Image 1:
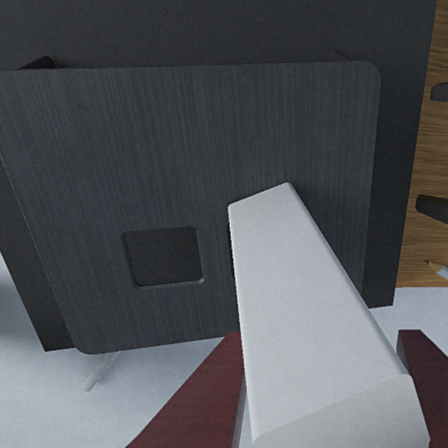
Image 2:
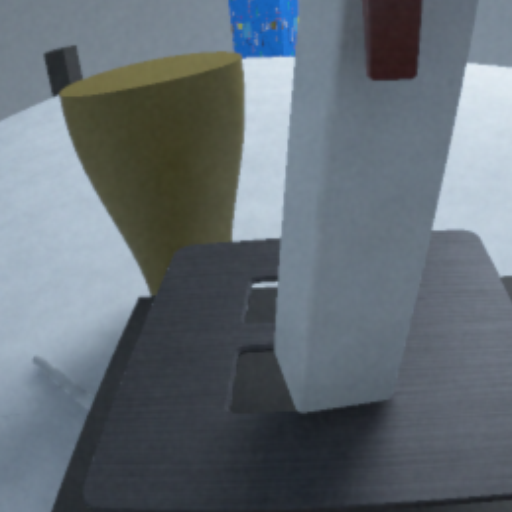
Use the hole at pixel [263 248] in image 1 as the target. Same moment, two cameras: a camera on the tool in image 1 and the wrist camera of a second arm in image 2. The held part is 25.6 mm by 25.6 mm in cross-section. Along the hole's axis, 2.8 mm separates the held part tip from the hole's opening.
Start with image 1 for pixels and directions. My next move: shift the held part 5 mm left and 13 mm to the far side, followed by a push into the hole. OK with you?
No. Swing the held part's rear end 2.3° left and 9.0° to the far side, pivoting on its tip. Turn it 17.1° clockwise, as seen from its rear end. Then make that move, and push it straight in.
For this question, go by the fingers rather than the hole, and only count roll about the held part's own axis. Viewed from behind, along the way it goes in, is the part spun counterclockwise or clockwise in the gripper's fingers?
counterclockwise
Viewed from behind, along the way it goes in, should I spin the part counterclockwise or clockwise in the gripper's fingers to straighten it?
clockwise
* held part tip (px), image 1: (270, 222)
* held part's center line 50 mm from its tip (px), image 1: (293, 287)
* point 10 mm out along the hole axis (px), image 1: (266, 263)
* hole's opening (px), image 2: (281, 375)
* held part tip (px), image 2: (331, 371)
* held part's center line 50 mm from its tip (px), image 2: (357, 193)
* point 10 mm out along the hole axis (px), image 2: (276, 345)
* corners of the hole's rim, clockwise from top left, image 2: (238, 347), (329, 342), (330, 406), (227, 411)
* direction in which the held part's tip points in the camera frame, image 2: [-0.10, 0.75, 0.66]
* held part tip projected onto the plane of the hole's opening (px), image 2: (332, 379)
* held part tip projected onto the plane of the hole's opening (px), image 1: (269, 219)
